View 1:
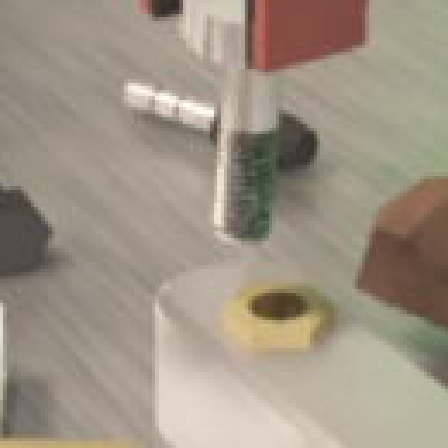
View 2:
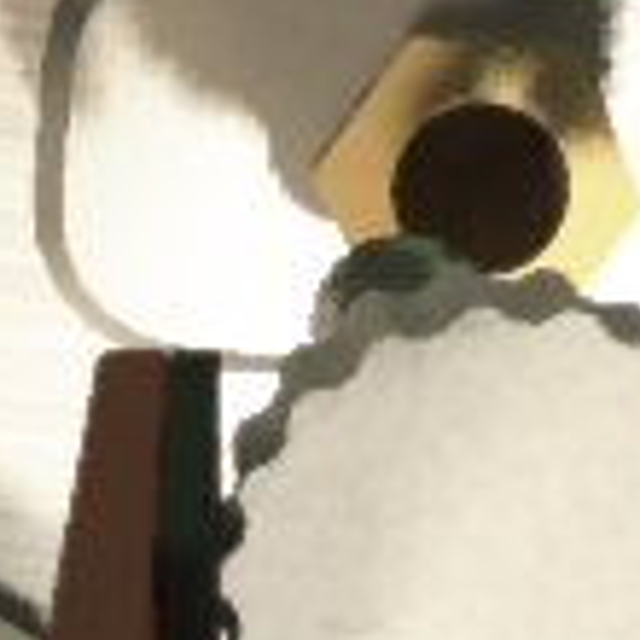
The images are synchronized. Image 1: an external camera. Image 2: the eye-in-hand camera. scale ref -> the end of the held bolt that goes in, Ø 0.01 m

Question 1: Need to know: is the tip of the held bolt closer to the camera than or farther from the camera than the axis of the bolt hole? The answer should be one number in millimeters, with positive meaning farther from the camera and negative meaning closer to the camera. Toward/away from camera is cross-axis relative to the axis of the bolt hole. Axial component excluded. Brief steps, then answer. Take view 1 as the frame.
View 1: tip at [242, 231], bolt hole at [278, 306]
View 2: tip at [396, 319], bolt hole at [480, 191]
Let g be the gap along the axis, d the offset away from view 1's camera, and s the offset to the right in view 1
s ≈ -6.4 mm
In view 1 it looks 12.6 mm out along the axis: 0.87 g + 0.49 d + 0.01 s = 12.6
In view 2 it looks 5.4 mm out along the axis: 0.23 g - 0.79 d - 0.57 s = 5.4
Solving: g = 13.6 mm, d = 1.7 mm
Final answer: 1.7

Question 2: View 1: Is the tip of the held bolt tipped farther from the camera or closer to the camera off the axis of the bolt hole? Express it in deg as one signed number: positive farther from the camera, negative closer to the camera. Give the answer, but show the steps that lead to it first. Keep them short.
Tip at [242, 231]
20 mm back along its center line: [249, 126]
If it were straight, that would be at [243, 124]
The difference has a component of 2.4 px closer to the camera
At about 2.49 px/mm, that's 2.4 / 2.49 = 1.0 mm
Its back end leans asin(1.0 / 20) = 3° that way, so its tip points farther from the camera
Final answer: 3

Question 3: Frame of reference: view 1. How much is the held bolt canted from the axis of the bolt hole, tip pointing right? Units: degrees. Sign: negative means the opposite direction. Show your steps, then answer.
Tip at [242, 231]
20 mm back along its center line: [249, 126]
If it were straight, that would be at [243, 124]
The difference has a component of 5.9 px right
At about 6.05 px/mm, that's 5.9 / 6.05 = 1.0 mm
Its back end leans asin(1.0 / 20) = 3° that way, so its tip points left
Final answer: -3
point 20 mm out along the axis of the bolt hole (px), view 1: [280, 202]
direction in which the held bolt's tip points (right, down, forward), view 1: [-0.09, 0.90, 0.43]
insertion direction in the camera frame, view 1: [-0.04, 0.92, 0.38]
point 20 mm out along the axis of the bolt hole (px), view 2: [504, 279]
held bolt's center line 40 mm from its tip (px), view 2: [495, 558]
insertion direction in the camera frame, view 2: [0.01, -0.35, 0.93]
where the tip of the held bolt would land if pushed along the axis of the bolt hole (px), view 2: [387, 258]
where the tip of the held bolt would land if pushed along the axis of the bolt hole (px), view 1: [241, 300]
